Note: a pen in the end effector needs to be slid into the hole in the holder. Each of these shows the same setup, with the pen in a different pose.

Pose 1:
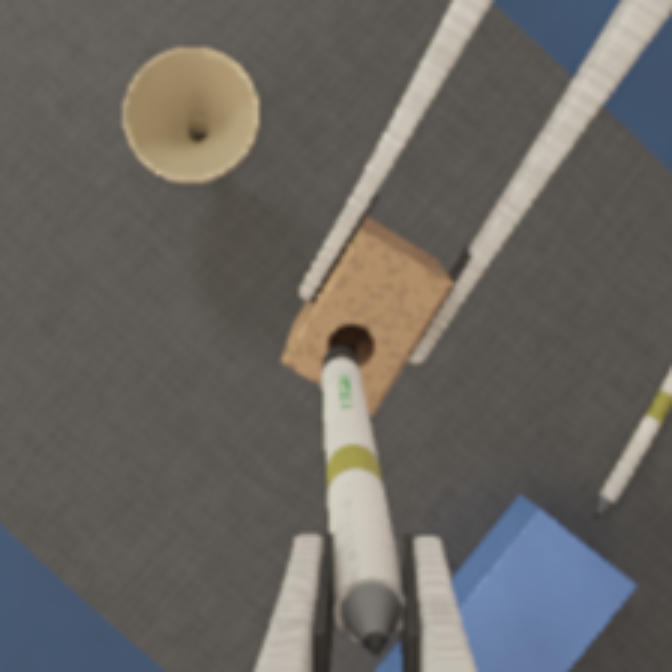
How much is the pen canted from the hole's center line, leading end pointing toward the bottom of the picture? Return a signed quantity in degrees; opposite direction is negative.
0

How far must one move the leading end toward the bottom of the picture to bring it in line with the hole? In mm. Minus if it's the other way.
-2

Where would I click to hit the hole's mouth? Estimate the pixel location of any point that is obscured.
(351, 347)

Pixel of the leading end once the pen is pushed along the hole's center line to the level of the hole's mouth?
(340, 355)

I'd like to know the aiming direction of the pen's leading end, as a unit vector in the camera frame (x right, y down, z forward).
[-0.05, -0.12, 0.99]

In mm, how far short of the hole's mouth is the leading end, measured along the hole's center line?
Unclear from nearly end-on: roughly 0 to 26 mm. A side view would settle it.

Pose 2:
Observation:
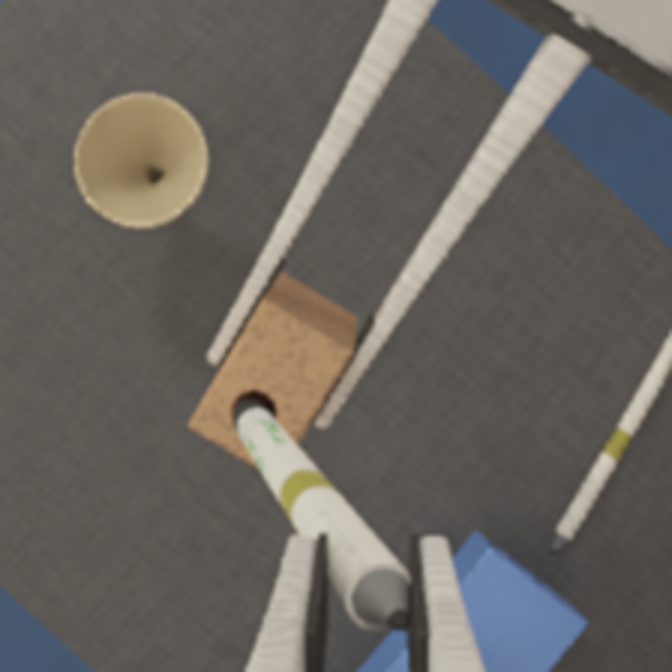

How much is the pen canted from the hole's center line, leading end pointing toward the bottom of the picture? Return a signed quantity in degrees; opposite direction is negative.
5

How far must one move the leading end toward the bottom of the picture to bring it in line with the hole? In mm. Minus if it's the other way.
3

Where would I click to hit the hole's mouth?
(254, 412)

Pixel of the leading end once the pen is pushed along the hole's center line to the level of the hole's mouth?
(256, 402)

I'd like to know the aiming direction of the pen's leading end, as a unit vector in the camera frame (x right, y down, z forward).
[-0.21, -0.02, 0.98]

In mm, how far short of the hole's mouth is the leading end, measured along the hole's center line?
Unclear from nearly end-on: roughly 4 to 32 mm. A side view would settle it.

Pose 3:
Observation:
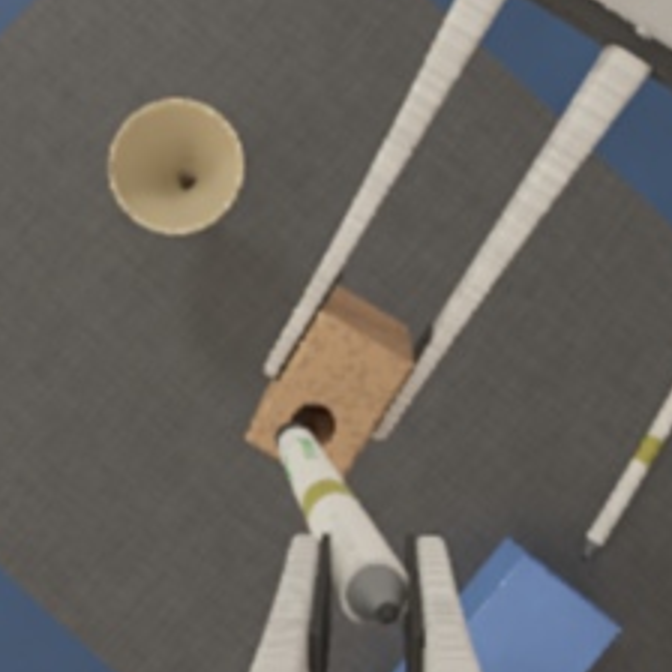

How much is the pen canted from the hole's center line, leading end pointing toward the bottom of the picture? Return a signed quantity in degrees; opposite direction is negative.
7

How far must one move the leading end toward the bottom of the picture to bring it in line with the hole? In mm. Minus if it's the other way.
0

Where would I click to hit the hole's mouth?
(313, 425)

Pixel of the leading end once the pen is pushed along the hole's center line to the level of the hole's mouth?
(295, 425)

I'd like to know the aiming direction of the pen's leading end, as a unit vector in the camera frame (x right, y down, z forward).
[-0.13, 0.02, 0.99]

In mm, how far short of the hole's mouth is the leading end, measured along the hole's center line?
Unclear from nearly end-on: roughly 1 to 28 mm. A side view would settle it.

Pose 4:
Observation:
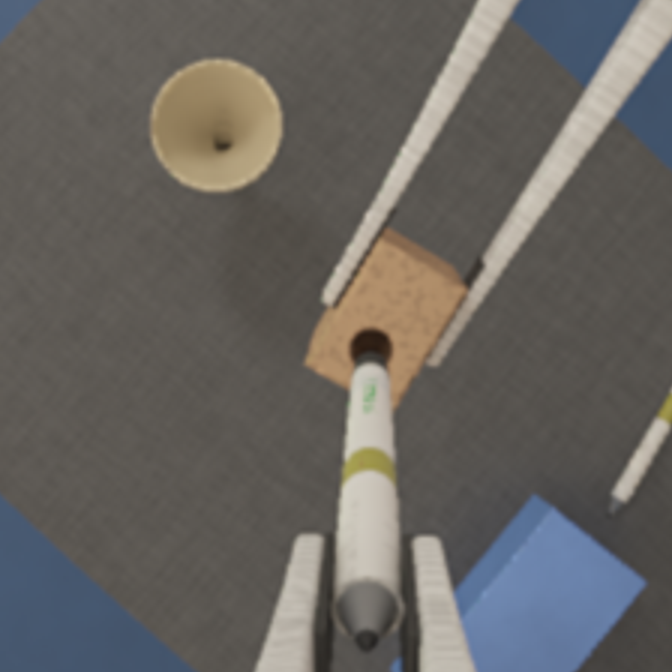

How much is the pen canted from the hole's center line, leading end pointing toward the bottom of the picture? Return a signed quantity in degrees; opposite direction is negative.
0

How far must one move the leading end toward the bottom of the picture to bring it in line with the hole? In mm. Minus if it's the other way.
0

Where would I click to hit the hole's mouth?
(371, 350)

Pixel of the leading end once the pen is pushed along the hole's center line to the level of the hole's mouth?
(371, 350)

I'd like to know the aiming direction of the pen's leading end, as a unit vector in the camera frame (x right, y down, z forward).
[0.00, -0.10, 0.99]

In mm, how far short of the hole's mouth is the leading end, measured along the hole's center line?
Unclear from nearly end-on: roughly 13 to 41 mm. A side view would settle it.

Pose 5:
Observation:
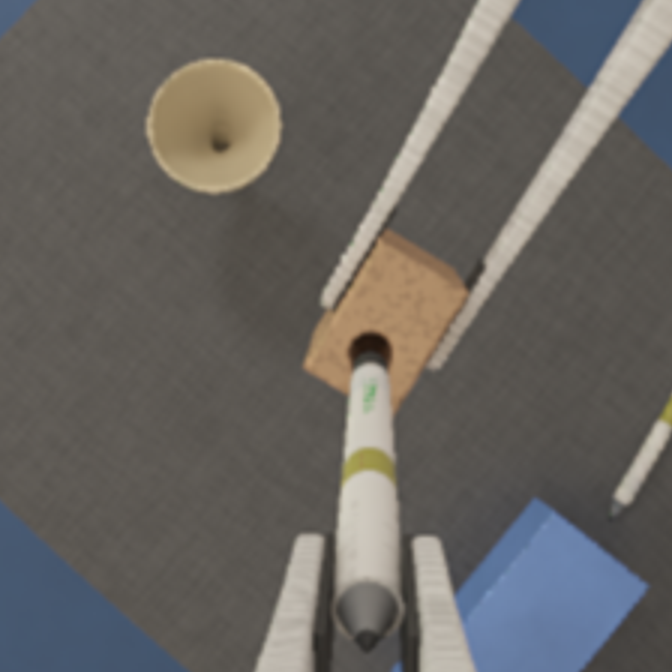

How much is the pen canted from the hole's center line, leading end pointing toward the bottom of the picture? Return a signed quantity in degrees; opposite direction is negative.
0

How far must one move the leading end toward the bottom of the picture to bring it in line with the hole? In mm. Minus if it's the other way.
0

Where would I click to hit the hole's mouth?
(370, 353)

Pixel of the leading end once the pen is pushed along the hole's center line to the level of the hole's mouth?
(370, 353)

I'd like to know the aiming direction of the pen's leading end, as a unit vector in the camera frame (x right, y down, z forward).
[0.00, -0.10, 0.99]

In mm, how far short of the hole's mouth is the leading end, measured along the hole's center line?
Unclear from nearly end-on: roughly 8 to 36 mm. A side view would settle it.

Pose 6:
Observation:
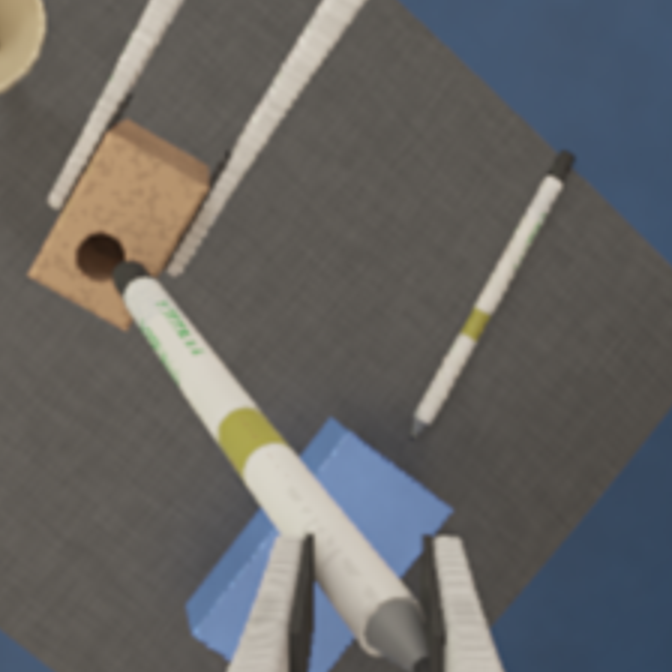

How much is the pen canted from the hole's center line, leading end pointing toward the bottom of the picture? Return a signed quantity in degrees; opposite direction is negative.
-7

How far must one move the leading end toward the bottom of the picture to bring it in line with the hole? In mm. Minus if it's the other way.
-4

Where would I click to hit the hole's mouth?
(101, 257)

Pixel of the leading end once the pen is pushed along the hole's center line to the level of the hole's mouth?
(130, 273)

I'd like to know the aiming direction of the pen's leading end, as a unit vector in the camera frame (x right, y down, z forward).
[-0.39, -0.28, 0.88]

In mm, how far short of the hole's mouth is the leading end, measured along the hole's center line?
Unclear from nearly end-on: roughly 0 to 19 mm. A side view would settle it.

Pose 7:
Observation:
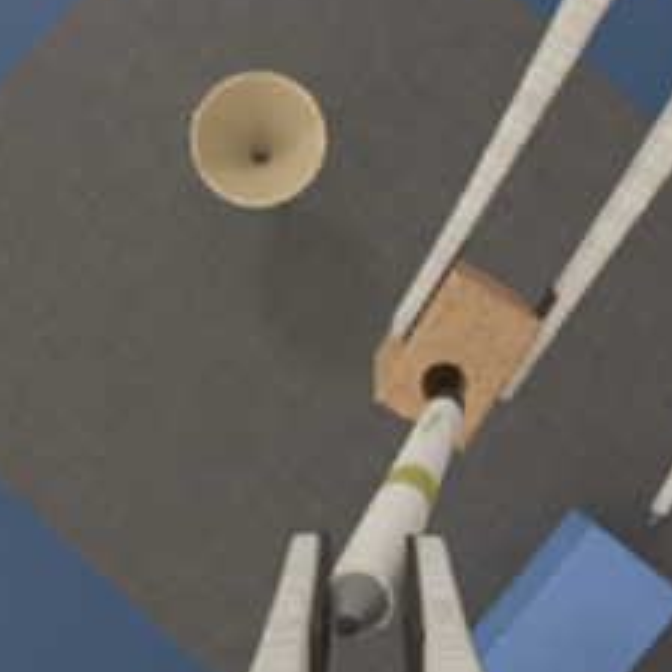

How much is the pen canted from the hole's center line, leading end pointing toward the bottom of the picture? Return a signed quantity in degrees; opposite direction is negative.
4

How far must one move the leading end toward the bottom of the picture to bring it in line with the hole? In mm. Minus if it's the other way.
-1

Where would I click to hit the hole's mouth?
(444, 385)

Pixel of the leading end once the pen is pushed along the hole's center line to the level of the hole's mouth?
(443, 389)

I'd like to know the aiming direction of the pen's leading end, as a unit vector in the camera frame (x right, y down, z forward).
[0.14, -0.04, 0.99]

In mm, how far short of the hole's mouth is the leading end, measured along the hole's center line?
Unclear from nearly end-on: roughly 6 to 34 mm. A side view would settle it.

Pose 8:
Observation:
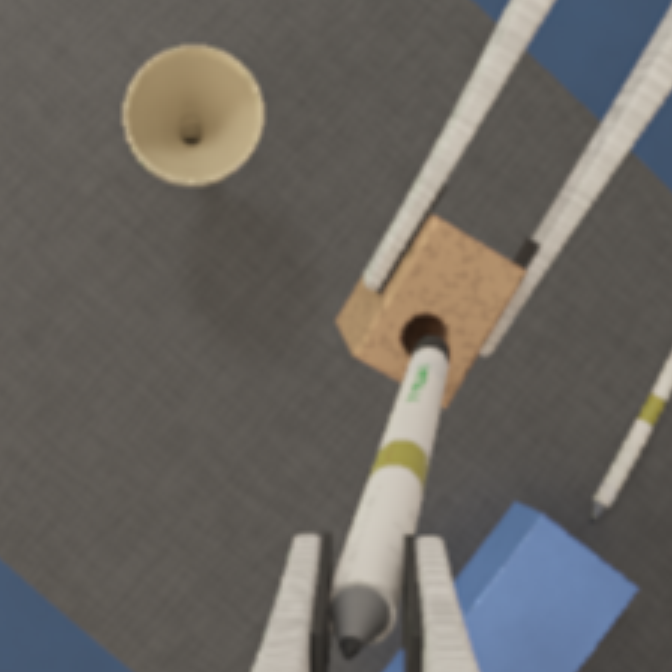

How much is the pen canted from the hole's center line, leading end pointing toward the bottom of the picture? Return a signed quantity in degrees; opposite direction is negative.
-3

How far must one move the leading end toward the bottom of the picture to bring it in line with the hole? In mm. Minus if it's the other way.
-3

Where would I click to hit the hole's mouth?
(425, 337)

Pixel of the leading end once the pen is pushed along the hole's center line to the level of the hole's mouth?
(431, 349)

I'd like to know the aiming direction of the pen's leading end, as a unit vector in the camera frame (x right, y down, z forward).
[0.11, -0.14, 0.98]

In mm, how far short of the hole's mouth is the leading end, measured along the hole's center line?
Unclear from nearly end-on: roughly 0 to 19 mm. A side view would settle it.
